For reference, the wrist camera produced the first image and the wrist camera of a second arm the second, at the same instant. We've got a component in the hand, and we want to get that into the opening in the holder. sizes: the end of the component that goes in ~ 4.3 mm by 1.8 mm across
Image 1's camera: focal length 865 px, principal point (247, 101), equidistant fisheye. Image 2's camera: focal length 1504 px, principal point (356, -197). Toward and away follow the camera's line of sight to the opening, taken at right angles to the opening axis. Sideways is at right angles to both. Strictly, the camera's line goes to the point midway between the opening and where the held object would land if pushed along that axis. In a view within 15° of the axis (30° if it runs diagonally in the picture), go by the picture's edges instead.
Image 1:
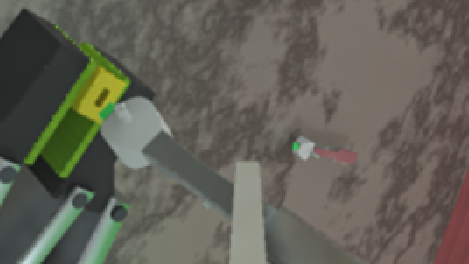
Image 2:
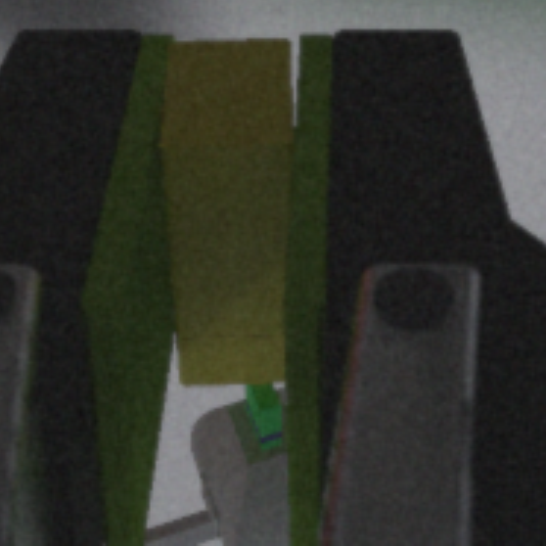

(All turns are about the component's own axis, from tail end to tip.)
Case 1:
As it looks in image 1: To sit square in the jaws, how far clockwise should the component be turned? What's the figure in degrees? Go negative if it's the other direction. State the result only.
25
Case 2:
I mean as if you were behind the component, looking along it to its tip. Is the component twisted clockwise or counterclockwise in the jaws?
counterclockwise
